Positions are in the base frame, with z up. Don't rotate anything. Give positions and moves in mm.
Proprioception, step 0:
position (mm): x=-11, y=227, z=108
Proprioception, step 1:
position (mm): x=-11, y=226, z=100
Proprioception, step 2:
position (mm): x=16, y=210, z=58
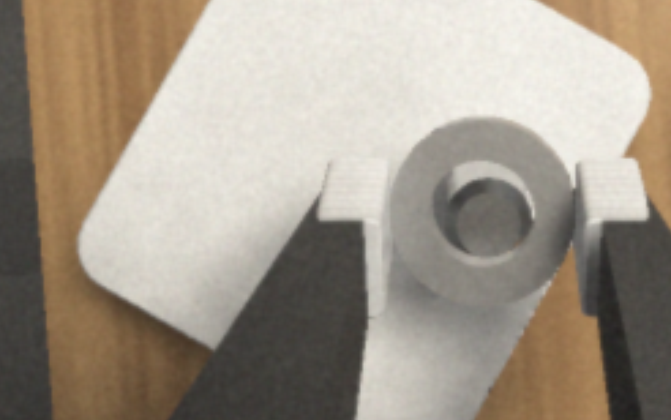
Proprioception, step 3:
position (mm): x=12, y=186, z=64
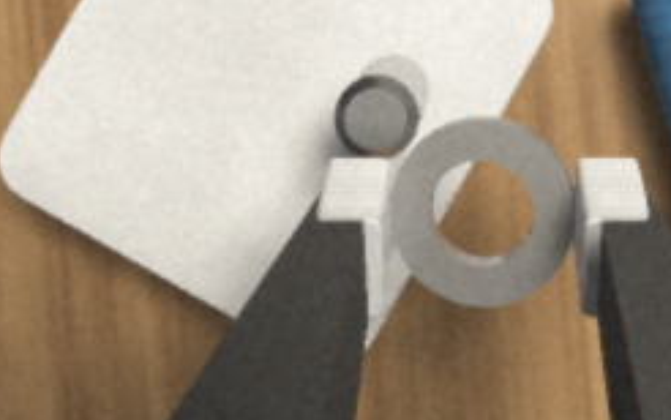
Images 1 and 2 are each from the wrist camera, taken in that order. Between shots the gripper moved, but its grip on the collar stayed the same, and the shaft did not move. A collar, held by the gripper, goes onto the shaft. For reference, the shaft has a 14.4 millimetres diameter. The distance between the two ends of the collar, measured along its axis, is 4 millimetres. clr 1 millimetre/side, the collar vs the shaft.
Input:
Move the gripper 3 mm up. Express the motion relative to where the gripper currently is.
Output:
x=0, y=0, z=3
